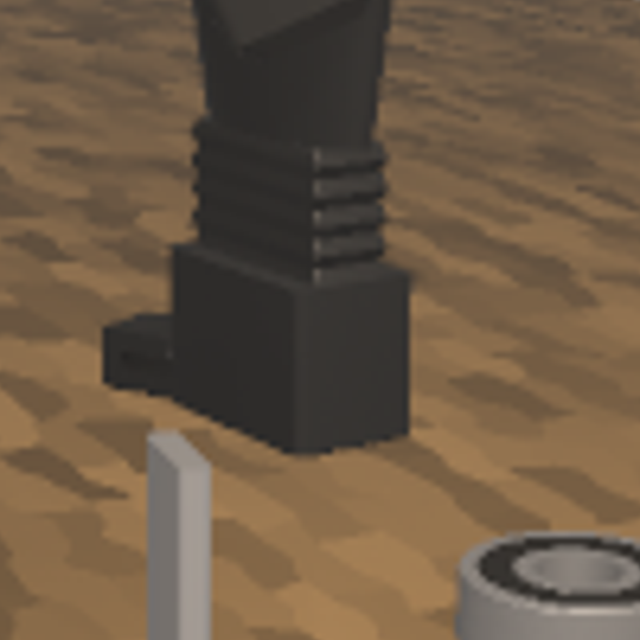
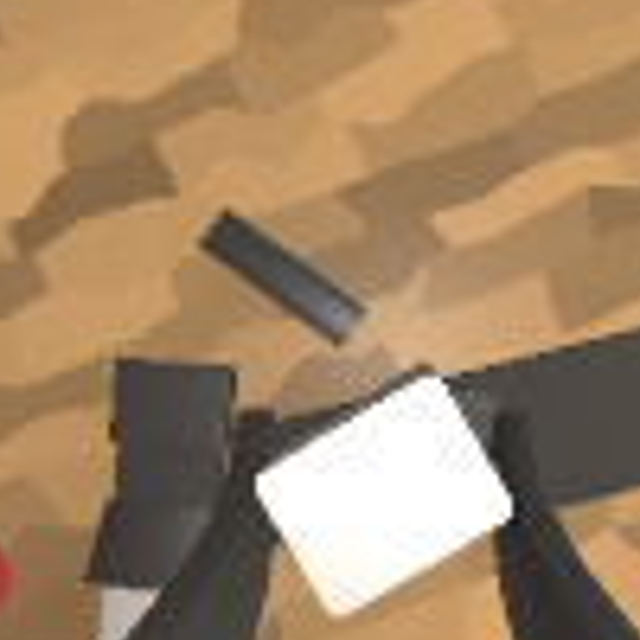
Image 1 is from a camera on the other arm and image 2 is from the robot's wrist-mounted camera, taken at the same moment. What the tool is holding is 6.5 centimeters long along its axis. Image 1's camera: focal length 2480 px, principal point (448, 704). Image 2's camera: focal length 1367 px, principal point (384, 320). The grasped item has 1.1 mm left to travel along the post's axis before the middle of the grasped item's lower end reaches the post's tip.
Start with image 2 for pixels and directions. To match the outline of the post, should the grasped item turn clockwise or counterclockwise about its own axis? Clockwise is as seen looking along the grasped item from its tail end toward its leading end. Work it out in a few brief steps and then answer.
Across its leading end, its midline runs from (316, 478) to (450, 399)
Matched to the post, that would run from (308, 458) to (458, 419)
So it's rolled about 16° counterclockwise
So: clockwise
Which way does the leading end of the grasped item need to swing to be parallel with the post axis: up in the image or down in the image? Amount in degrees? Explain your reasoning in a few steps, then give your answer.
Leading end at (383, 438)
50 mm back along its center line: (384, 478)
If it were straight, that would be at (380, 466)
The difference has a component of 11.8 px down in the image
At about 9.7 px/mm, that's 11.8 / 9.7 = 1.2 mm
Its tail end leans asin(1.2 / 50) = 1° that way, so its leading end points up in the image
So: 1 degree down
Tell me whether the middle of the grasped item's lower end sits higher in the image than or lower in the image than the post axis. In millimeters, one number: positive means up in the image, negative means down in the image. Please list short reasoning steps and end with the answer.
Leading end at (383, 438), post at (427, 513)
Gap along the axis ≈ 1.1 mm
Pushed straight on, it lands at (383, 438)
Its miss has a component of 74.9 px up in the image
Scale that way ≈ 7.13 px/mm
Offset = 74.9 / 7.13 = 10.5 mm
So: +10.5
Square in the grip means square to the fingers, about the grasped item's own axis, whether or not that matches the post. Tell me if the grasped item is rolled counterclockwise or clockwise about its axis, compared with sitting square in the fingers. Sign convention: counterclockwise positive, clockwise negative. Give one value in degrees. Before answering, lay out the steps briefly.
Across its leading end, its midline runs from (316, 478) to (450, 399)
Square in the fingers, that would run from (306, 438) to (460, 438)
So it's rolled about 31° counterclockwise
So: +31
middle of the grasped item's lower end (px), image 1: (288, 420)
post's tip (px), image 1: (178, 450)
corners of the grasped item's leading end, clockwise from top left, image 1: (168, 403), (279, 382), (413, 437), (298, 461)
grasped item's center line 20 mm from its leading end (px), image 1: (287, 208)
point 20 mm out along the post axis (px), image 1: (179, 233)
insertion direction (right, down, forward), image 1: [-0.05, 0.92, 0.39]
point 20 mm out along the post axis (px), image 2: (431, 531)
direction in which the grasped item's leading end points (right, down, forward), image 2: [0.00, 0.01, 1.00]
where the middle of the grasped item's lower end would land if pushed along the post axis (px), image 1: (288, 431)
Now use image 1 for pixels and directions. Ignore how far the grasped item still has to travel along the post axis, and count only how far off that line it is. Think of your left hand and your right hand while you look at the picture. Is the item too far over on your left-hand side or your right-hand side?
It's too far over on the right-hand side.
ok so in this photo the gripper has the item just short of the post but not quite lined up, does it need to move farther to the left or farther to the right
farther to the left
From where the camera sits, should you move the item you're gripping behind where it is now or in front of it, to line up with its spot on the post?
In front
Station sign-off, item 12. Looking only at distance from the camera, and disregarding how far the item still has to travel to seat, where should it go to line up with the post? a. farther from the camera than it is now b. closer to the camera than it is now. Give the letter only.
b
